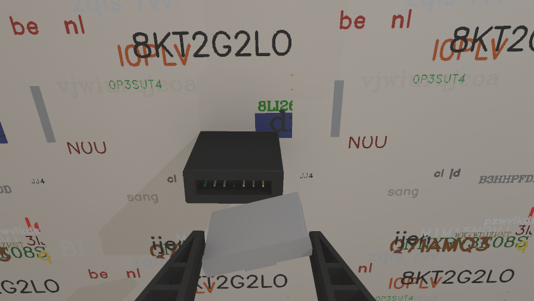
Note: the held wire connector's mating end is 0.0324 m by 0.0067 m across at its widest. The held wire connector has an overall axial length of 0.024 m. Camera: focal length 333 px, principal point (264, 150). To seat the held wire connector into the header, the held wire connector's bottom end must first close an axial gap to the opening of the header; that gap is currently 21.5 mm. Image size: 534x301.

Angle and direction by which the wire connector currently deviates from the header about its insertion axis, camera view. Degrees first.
16° counterclockwise
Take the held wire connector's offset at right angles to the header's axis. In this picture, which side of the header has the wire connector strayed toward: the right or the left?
It has strayed toward the right.
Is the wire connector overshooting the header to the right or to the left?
right
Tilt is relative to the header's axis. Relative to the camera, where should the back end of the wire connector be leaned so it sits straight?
Toward the camera
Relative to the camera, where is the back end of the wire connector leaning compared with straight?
Away from the camera
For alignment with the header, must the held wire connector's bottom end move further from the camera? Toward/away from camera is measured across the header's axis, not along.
yes
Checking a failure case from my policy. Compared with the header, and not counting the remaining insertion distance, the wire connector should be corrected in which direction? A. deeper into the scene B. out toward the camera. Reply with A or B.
A
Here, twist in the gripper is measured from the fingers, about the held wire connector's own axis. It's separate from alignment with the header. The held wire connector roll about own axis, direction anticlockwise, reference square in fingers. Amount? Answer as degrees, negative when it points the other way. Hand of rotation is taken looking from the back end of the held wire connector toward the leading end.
16
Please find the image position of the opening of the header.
(233, 187)
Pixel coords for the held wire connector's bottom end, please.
(256, 208)
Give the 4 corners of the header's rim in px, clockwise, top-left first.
(194, 180), (272, 180), (271, 195), (195, 194)
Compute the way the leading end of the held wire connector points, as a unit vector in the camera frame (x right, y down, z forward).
[-0.02, -0.45, 0.89]
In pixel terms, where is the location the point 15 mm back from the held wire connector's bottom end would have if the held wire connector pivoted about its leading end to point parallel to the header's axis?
(256, 235)
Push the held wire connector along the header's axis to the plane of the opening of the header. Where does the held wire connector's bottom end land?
(257, 179)
